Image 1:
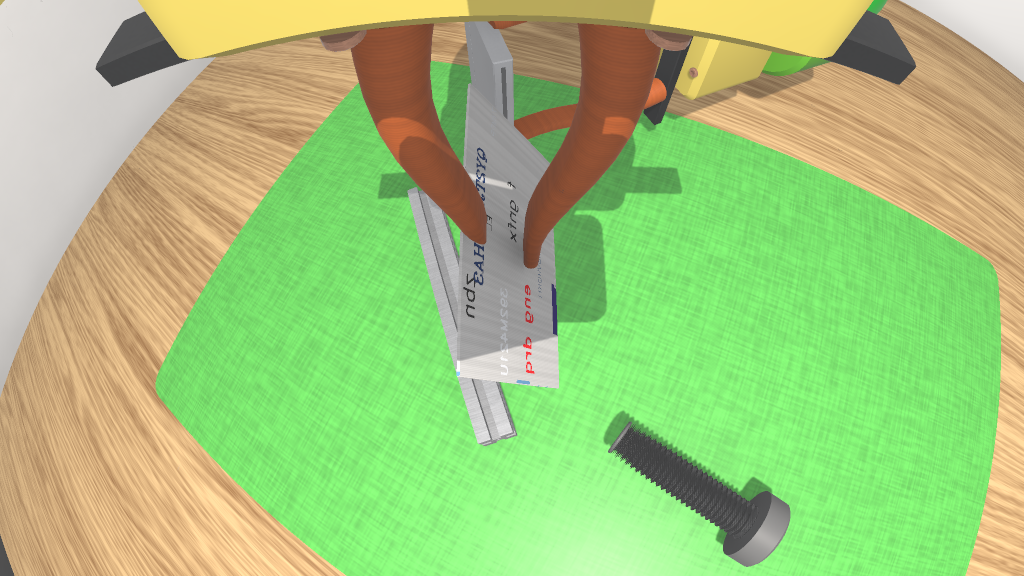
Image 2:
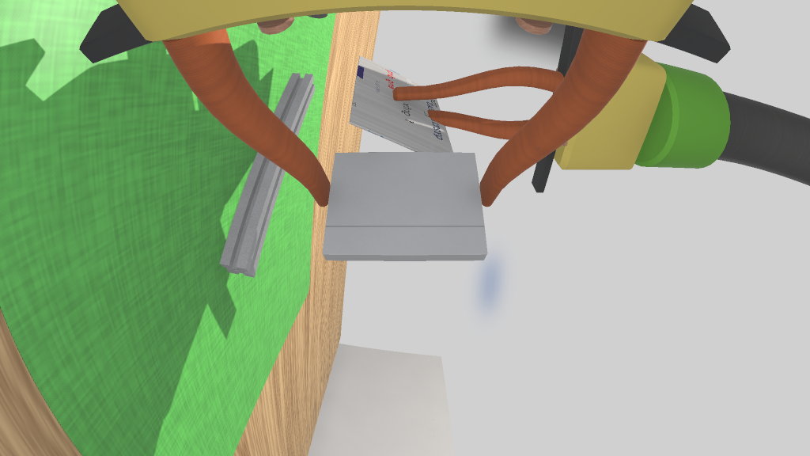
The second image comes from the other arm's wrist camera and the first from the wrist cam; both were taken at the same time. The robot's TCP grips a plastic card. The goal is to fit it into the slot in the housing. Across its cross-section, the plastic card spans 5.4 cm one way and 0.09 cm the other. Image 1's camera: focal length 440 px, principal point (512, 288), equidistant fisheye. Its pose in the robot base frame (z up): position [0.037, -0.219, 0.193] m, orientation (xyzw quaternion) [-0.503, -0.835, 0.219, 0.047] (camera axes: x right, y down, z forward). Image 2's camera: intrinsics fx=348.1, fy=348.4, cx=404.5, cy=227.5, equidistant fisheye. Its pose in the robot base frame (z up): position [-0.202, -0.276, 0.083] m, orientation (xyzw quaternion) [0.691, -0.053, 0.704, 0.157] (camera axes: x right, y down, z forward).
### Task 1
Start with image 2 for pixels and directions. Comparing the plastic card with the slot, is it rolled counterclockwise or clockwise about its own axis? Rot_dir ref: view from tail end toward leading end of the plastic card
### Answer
Counterclockwise
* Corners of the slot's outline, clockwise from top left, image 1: (501, 70), (505, 69), (509, 167), (505, 168)
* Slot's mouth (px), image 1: (505, 124)
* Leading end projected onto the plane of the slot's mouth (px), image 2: (407, 152)
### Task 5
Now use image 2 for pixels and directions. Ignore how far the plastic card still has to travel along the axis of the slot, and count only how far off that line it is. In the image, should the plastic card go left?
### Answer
Yes
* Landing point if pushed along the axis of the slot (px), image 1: (512, 121)
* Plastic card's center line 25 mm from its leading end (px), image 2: (403, 119)
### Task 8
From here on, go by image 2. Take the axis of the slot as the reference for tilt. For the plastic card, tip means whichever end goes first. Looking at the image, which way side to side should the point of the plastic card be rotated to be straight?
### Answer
Left
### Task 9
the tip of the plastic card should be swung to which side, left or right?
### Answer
left
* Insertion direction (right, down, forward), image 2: [0.00, 0.89, -0.46]
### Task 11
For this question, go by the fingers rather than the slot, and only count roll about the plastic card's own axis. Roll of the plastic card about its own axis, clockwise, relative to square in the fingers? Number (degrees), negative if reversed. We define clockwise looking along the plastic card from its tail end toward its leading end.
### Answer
-31
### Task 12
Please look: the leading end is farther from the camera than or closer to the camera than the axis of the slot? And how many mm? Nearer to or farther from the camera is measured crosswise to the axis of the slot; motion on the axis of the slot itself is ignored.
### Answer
2.3 mm closer
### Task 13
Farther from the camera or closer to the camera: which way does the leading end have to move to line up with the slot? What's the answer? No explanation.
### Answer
Farther
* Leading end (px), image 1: (514, 127)
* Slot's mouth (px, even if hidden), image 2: (404, 156)
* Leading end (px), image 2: (407, 147)
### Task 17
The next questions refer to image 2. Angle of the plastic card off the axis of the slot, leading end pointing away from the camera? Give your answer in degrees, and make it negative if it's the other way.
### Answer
-16
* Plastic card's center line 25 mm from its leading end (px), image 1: (515, 189)
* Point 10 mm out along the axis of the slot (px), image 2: (404, 138)
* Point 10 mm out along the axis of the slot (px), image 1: (513, 145)
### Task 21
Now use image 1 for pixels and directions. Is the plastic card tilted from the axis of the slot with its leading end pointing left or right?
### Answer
Right
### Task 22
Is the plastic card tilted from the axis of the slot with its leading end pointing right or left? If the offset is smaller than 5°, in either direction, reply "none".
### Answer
Right
